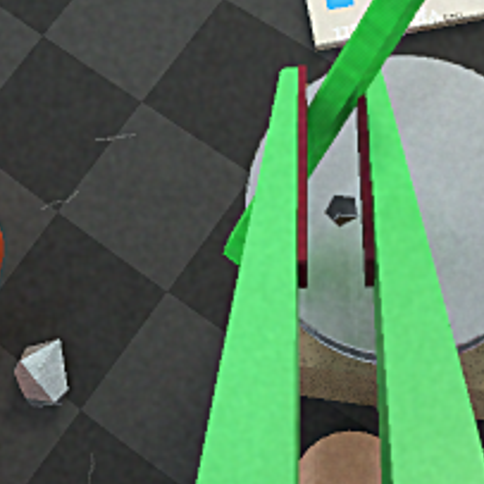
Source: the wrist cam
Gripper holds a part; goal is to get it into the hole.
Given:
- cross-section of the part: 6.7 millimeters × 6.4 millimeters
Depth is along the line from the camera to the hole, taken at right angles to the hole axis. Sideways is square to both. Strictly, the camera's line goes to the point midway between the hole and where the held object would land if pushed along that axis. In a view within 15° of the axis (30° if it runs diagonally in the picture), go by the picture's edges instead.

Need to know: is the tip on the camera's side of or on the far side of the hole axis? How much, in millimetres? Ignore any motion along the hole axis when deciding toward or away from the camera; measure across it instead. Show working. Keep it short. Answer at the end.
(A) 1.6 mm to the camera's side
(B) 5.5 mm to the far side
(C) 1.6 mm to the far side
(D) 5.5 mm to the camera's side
Tip at (239, 251), hole at (341, 209)
Gap along the axis ≈ 16.4 mm
Pushed straight in, it lands at (251, 270)
Its miss has a component of 25.1 px towards the camera
Scale that way ≈ 4.59 px/mm
Offset = 25.1 / 4.59 = 5.5 mm
So: D
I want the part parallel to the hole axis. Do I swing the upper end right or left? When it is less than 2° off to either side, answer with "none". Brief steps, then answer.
Tip at (239, 251)
50 mm back along its center line: (341, 89)
If it were straight, that would be at (190, 169)
The difference has a component of 170.6 px right
At about 6.54 px/mm, that's 170.6 / 6.54 = 26.1 mm
Its upper end leans asin(26.1 / 50) = 31° that way, so its tip points left
So: Left
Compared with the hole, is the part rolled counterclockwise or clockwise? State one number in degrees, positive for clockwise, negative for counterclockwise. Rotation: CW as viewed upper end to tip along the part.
-10
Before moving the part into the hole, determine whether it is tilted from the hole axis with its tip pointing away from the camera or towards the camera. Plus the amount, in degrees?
Towards, 9°
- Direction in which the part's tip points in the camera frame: [-0.37, 0.63, 0.68]
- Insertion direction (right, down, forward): [0.08, 0.39, 0.92]
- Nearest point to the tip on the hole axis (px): (337, 185)
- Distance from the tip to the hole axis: 23.0 mm
